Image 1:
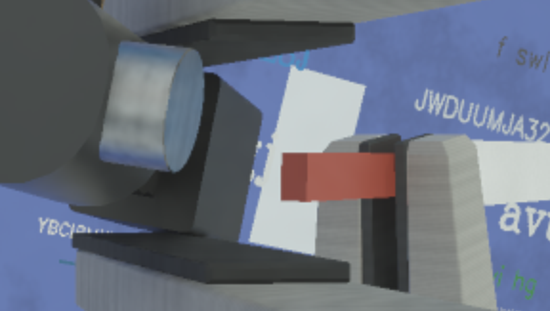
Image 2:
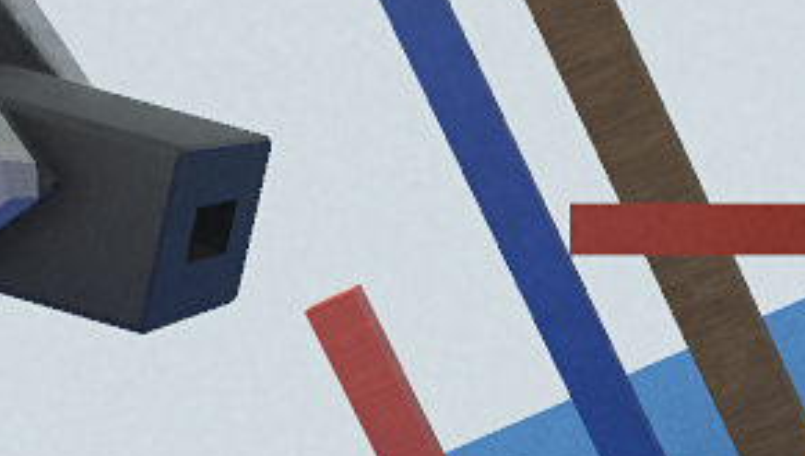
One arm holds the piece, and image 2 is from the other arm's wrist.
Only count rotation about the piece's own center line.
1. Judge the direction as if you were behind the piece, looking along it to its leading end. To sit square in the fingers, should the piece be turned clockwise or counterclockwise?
counterclockwise
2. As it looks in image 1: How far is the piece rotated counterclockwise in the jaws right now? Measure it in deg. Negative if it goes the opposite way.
-8
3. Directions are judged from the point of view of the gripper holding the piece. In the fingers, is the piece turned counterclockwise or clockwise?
clockwise
